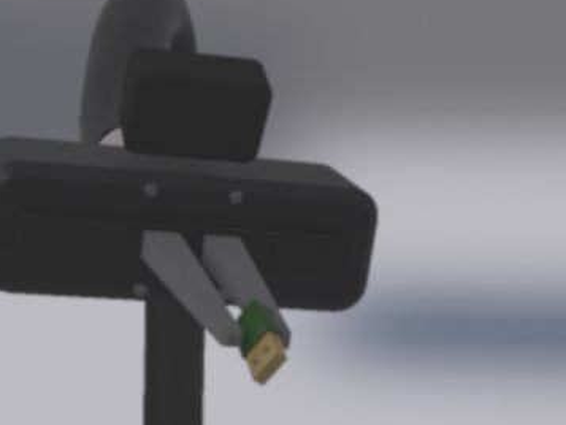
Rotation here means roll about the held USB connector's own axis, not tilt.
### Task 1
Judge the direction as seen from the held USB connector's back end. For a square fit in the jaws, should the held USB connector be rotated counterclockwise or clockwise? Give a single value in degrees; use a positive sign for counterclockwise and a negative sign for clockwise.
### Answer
-28

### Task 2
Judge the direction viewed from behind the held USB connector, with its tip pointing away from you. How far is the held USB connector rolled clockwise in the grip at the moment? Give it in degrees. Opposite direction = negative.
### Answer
-28

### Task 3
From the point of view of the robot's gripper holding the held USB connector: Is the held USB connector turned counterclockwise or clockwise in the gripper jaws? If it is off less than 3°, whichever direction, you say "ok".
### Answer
Counterclockwise

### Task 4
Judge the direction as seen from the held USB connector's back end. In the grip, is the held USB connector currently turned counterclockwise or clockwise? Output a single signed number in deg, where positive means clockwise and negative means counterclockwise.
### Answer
-28
